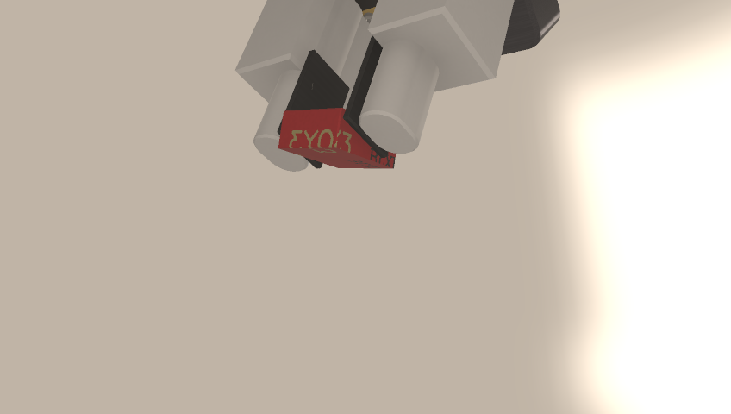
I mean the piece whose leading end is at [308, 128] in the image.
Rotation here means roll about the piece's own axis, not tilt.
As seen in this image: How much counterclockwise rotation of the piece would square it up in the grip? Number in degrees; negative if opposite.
7

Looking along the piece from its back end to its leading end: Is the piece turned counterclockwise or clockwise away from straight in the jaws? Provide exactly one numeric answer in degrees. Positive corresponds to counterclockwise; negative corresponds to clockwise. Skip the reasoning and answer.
7
